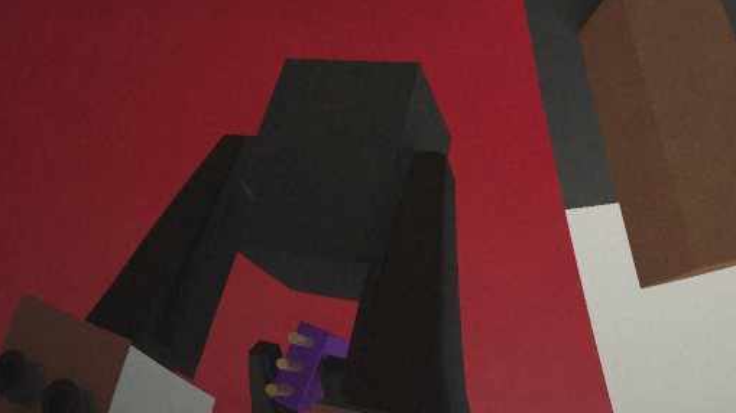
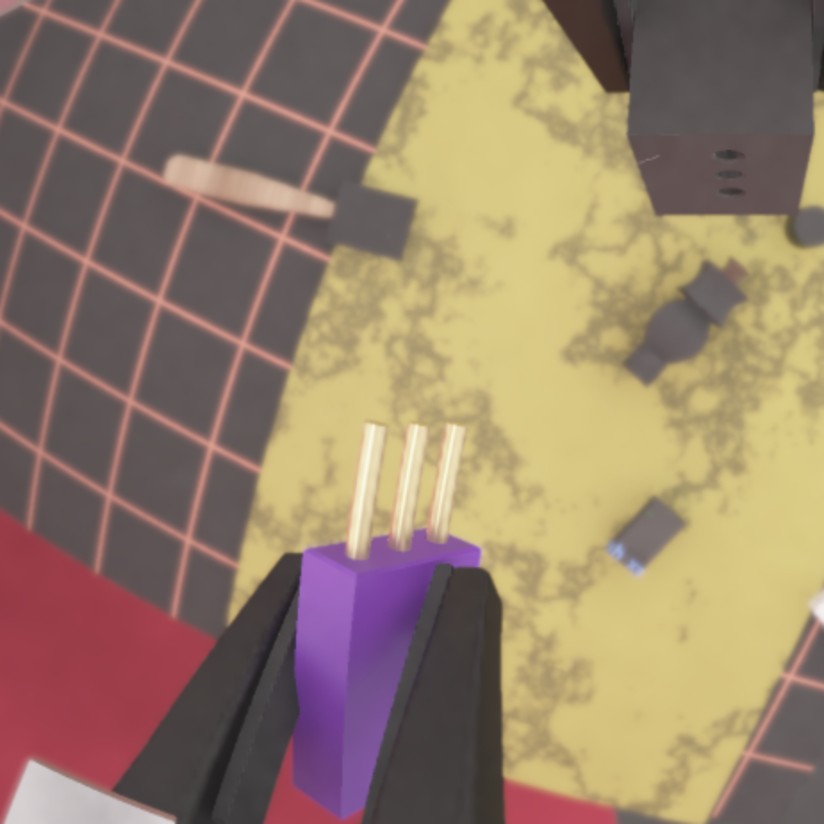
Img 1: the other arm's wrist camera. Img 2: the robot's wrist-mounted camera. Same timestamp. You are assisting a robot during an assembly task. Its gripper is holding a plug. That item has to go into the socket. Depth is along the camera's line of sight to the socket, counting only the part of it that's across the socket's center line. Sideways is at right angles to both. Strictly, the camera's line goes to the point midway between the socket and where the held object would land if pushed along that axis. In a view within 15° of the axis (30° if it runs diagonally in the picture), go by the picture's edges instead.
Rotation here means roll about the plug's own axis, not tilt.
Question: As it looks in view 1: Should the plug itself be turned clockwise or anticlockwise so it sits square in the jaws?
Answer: anticlockwise

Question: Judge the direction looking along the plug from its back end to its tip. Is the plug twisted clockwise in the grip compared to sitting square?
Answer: no

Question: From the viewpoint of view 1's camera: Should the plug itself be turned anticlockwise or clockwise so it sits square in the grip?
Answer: anticlockwise

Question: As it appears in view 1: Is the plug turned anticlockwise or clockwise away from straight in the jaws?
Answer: clockwise
